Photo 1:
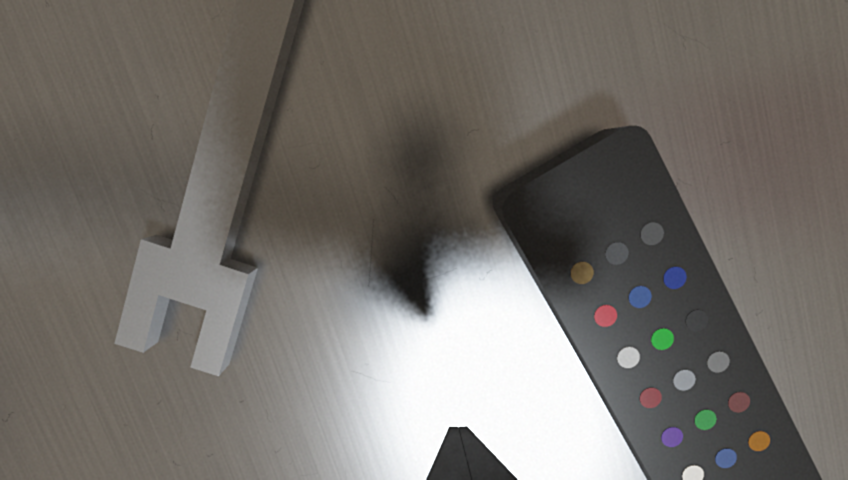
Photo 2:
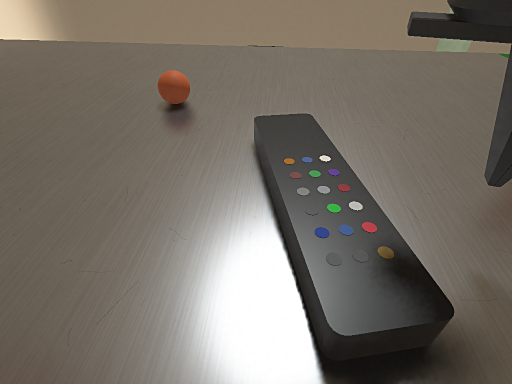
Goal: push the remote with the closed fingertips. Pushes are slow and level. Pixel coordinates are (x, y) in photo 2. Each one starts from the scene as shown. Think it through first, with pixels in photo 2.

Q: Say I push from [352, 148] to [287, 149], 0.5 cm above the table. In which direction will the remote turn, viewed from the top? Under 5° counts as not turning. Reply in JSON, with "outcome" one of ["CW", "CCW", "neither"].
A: Center of mass: [314, 190]
Looking along the push, its line passes 6.0 cm right of the center of mass.
Pushing on the right turns it counterclockwise.
Answer: {"outcome": "CCW"}

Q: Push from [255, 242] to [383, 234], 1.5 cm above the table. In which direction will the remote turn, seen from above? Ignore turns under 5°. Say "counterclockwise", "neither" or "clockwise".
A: Center of mass: [314, 190]
Looking along the push, its line passes 4.4 cm right of the center of mass.
Pushing on the right turns it counterclockwise.
Answer: counterclockwise

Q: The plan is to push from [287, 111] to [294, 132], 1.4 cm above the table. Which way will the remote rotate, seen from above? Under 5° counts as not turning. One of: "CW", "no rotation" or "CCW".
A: Center of mass: [314, 190]
Looking along the push, its line passes 0.1 cm right of the center of mass.
That leaves almost no lever to turn it.
Answer: no rotation

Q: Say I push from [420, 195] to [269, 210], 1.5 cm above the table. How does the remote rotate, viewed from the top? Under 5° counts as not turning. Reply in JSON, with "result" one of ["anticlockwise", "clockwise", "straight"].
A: Center of mass: [314, 190]
Looking along the push, its line passes 1.9 cm left of the center of mass.
Pushing on the left turns it clockwise.
Answer: {"result": "clockwise"}

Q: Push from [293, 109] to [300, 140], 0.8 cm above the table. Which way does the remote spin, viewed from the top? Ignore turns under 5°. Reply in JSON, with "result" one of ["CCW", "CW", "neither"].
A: Center of mass: [314, 190]
The line of the push goes through the center of mass.
That leaves almost no lever to turn it.
Answer: {"result": "neither"}

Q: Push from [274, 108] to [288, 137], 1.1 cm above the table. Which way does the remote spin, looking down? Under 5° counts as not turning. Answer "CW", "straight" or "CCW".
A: Center of mass: [314, 190]
The line of the push goes through the center of mass.
That leaves almost no lever to turn it.
Answer: straight
